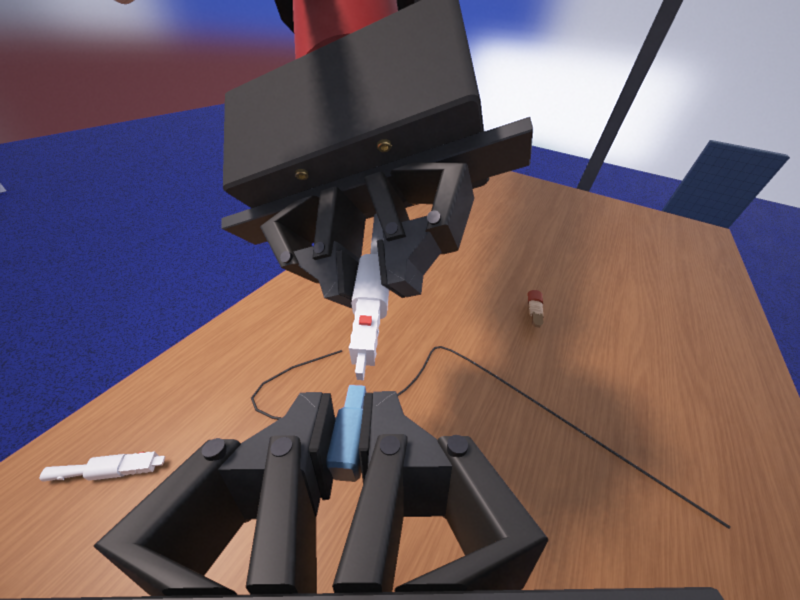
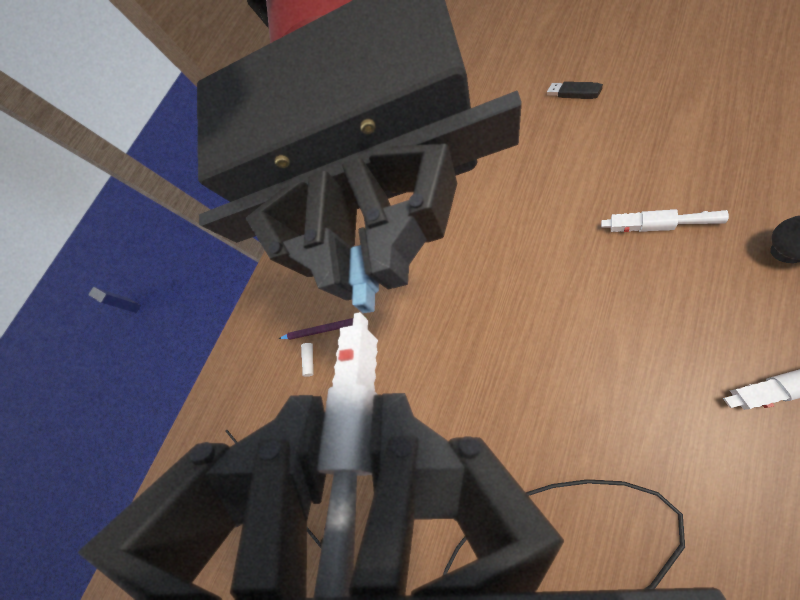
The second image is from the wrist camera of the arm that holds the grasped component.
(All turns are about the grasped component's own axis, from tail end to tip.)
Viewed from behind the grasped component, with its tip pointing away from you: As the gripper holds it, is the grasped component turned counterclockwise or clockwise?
counterclockwise
